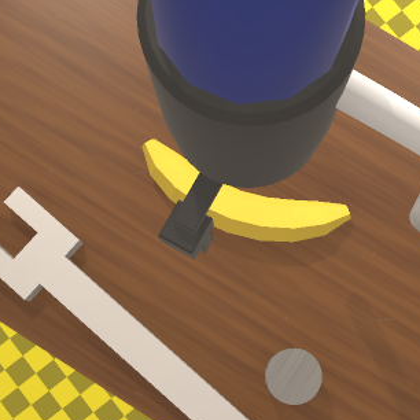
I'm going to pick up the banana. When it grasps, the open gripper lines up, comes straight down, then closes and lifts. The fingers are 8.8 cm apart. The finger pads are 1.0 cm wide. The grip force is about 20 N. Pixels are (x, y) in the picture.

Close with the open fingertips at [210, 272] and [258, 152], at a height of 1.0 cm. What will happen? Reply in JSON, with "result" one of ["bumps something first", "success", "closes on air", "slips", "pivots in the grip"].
{"result": "success"}
